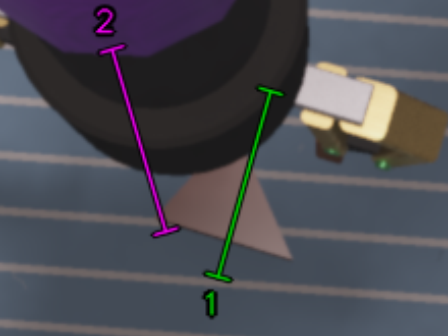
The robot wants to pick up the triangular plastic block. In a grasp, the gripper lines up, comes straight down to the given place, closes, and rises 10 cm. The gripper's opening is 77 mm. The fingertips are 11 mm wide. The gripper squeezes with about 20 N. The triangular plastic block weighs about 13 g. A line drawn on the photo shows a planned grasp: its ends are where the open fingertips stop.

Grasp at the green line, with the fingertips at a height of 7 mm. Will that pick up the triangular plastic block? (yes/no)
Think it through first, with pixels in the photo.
Open fingertips: [218, 276] and [270, 91]
Way in: clear.
The fingers overlap it by 5 mm from their tips.
Width at the pads: 37 mm
Once gripped, the pads press on it about 25° from head-on.
Weight: about 13 g
Center of mass: [228, 203], 5 mm horizontally from the middle of where it's gripped
The pads can hold that.
Answer: yes
